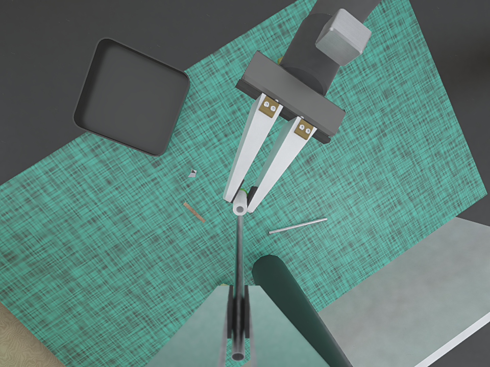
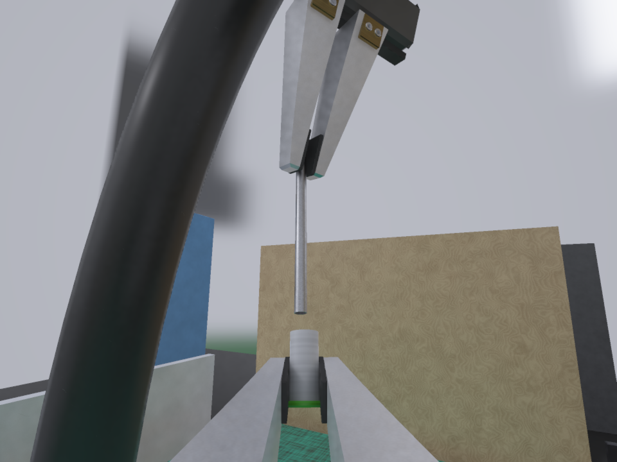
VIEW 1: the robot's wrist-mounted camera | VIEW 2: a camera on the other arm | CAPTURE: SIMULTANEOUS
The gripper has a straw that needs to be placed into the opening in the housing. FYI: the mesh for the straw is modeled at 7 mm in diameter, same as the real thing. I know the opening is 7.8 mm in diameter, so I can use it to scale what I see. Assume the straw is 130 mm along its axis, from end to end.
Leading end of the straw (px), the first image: (239, 218)
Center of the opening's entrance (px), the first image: (239, 209)
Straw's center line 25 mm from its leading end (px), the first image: (239, 233)
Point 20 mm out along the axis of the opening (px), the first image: (239, 220)
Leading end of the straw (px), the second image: (300, 313)
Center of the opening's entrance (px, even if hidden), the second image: (304, 332)
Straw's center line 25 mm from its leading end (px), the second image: (300, 269)
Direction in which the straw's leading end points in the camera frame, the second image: [0.01, 0.88, -0.47]
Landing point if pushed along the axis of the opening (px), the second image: (300, 333)
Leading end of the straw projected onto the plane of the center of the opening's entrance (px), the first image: (239, 212)
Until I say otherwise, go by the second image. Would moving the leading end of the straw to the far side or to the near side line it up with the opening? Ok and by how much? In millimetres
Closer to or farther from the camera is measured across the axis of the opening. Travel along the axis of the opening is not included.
Near side, 3.2 mm
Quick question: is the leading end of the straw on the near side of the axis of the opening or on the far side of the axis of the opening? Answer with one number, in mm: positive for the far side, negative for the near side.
3.2
